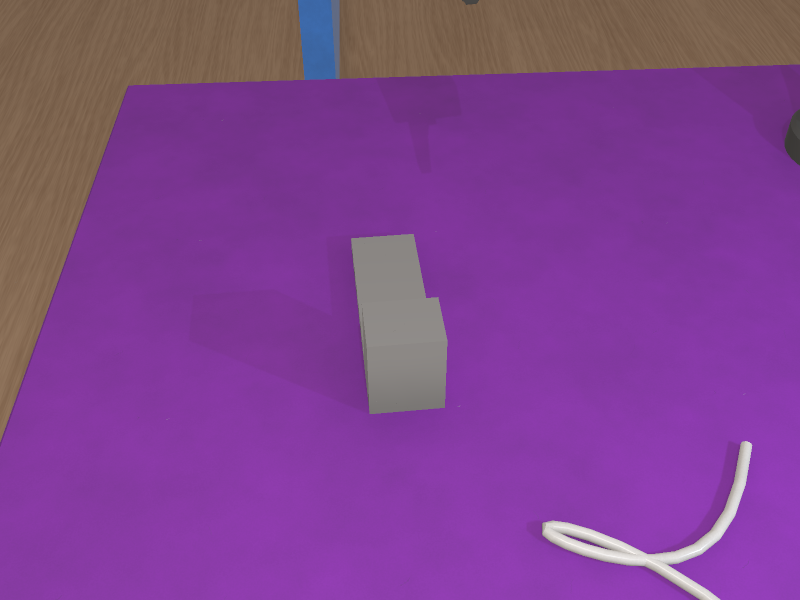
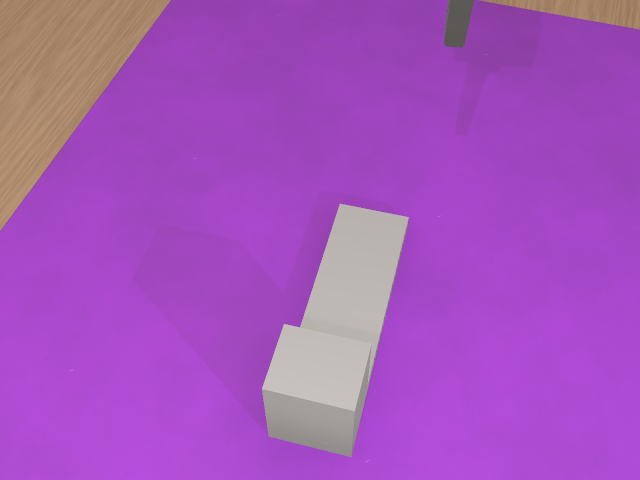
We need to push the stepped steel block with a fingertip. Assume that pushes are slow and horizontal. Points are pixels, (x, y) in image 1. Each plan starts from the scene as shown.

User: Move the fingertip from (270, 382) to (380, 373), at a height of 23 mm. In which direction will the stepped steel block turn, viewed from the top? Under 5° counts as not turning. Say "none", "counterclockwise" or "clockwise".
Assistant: counterclockwise

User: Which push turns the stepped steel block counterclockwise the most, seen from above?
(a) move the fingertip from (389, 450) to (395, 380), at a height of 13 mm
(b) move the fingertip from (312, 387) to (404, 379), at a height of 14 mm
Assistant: (b)

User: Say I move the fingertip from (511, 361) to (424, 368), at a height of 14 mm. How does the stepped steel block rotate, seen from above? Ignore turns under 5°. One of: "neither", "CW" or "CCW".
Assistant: CW

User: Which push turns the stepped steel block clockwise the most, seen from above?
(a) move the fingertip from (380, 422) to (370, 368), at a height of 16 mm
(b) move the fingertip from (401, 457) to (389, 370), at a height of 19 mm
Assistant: (a)

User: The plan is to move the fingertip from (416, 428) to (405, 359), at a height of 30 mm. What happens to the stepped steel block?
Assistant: It slides along with almost no turn.

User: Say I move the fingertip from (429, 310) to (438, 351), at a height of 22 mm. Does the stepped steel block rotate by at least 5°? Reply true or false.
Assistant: true

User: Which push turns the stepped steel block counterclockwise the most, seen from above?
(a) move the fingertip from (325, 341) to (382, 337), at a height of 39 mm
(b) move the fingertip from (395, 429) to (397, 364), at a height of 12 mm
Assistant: (a)

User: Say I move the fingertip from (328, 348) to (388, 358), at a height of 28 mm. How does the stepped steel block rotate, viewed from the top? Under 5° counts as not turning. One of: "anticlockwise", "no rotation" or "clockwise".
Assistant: anticlockwise

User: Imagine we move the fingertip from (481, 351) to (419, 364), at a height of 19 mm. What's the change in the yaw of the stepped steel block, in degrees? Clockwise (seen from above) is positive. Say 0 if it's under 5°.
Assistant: 12

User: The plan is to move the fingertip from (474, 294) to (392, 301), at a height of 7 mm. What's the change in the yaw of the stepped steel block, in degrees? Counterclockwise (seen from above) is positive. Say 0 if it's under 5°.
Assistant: 20
